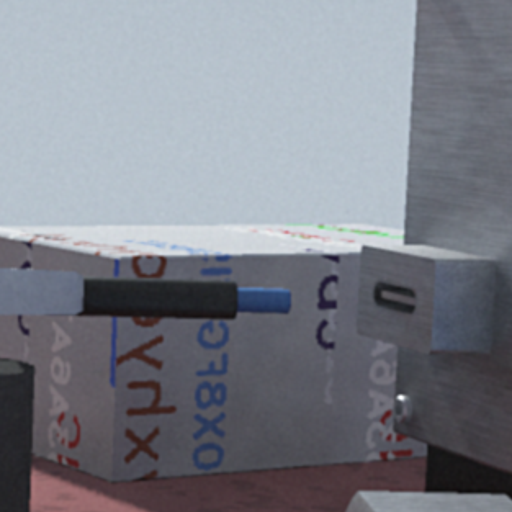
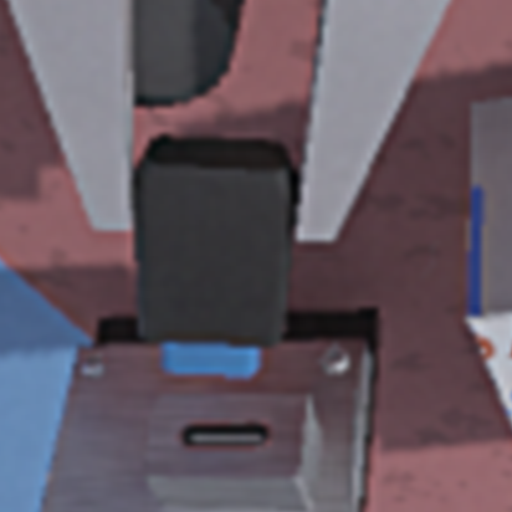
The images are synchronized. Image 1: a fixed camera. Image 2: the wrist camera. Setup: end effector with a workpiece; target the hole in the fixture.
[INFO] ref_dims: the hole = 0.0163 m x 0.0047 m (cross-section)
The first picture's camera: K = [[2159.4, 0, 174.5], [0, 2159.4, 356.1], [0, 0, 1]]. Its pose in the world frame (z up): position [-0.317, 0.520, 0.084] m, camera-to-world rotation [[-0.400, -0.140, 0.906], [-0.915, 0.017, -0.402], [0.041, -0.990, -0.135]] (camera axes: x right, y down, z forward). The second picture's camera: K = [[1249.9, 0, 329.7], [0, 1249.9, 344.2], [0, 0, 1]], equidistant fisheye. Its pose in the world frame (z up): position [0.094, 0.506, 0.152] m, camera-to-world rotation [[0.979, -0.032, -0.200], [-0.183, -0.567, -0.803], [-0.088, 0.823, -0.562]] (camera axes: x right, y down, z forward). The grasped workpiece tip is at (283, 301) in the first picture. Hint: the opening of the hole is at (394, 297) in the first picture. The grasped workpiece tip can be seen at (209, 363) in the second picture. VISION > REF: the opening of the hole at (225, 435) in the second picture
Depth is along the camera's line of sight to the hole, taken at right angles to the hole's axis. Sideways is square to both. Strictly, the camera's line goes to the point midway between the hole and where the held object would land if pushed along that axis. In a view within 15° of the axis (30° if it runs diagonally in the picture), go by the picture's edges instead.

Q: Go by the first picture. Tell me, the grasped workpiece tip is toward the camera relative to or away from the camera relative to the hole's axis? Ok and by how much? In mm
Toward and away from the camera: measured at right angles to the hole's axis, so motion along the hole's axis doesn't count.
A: Away, 2.6 mm

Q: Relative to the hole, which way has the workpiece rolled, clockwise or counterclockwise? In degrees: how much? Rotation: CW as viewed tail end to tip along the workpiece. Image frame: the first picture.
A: Counterclockwise, 5°

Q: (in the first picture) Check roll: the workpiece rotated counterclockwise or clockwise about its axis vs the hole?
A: Counterclockwise

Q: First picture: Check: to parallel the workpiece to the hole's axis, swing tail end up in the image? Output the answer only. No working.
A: No

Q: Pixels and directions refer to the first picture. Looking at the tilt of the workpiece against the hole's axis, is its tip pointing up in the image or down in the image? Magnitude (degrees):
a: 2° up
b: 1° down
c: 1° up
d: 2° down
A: d

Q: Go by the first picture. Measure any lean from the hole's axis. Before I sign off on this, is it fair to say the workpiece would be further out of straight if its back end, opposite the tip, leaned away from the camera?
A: Yes

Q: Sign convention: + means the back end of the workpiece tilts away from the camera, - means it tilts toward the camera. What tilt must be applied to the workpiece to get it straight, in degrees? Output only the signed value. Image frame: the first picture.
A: -15
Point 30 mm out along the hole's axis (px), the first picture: (247, 298)
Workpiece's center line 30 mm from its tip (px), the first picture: (119, 296)
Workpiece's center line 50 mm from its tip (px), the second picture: (216, 158)
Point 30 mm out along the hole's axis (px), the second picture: (180, 338)
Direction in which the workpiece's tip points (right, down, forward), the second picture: [-0.10, 0.55, 0.83]
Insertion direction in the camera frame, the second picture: [0.17, 0.57, 0.81]
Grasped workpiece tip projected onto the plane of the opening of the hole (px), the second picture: (239, 431)
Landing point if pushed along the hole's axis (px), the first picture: (388, 300)
